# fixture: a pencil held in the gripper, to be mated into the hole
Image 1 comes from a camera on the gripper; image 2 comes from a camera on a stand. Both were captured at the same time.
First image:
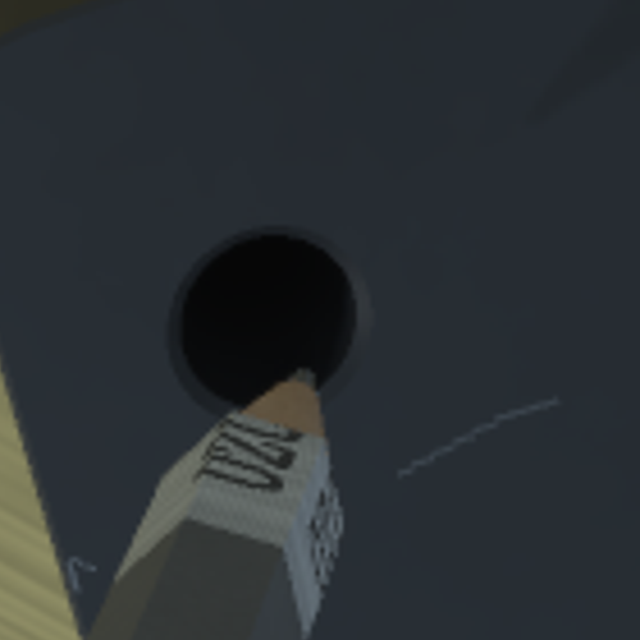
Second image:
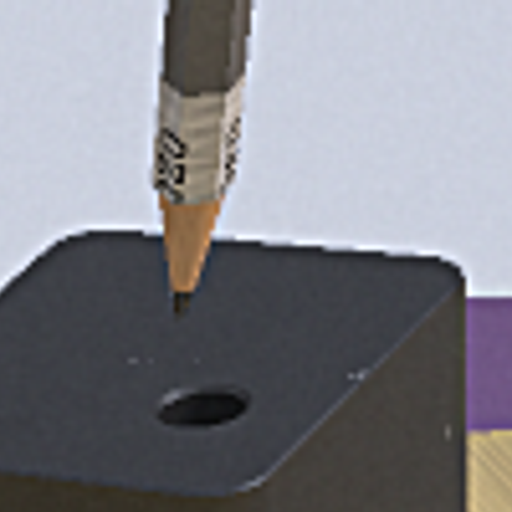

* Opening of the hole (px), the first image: (268, 328)
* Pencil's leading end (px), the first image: (304, 377)
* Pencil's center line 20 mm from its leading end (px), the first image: (251, 507)
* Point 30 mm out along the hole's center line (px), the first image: (309, 539)
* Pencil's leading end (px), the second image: (180, 317)
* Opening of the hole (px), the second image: (202, 405)
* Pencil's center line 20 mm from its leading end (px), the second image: (193, 177)
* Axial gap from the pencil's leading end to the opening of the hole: 13 mm
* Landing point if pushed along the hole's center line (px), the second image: (185, 409)
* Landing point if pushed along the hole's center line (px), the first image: (287, 297)

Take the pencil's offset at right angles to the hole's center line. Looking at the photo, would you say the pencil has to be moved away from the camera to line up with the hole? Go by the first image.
Yes

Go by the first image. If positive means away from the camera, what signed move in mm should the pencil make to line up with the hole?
+2 mm

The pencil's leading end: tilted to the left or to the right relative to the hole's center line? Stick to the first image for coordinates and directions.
Right

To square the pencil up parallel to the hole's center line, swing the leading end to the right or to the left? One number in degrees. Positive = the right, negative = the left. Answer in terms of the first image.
-11

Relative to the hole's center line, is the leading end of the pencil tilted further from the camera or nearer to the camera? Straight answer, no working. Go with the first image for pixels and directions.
Further

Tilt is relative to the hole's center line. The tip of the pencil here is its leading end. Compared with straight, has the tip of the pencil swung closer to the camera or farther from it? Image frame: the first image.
farther

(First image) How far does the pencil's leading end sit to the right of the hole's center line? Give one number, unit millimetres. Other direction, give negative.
1

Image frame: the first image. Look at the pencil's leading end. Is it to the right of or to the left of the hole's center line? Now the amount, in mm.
1 mm right
